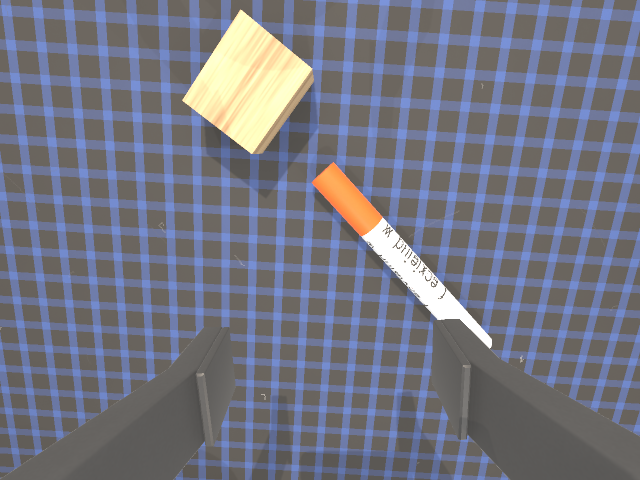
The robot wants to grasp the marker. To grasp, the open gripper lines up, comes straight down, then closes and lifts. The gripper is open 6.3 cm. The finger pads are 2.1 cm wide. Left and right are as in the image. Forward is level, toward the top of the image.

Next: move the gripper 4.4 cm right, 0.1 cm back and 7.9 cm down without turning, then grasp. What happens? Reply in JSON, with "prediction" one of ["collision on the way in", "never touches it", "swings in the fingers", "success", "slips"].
{"prediction": "never touches it"}

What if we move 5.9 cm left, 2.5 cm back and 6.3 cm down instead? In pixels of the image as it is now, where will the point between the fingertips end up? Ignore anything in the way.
(211, 330)

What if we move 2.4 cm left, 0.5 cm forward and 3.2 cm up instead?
(231, 408)

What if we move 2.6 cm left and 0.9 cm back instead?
(249, 377)

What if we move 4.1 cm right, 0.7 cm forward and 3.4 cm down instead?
(433, 293)
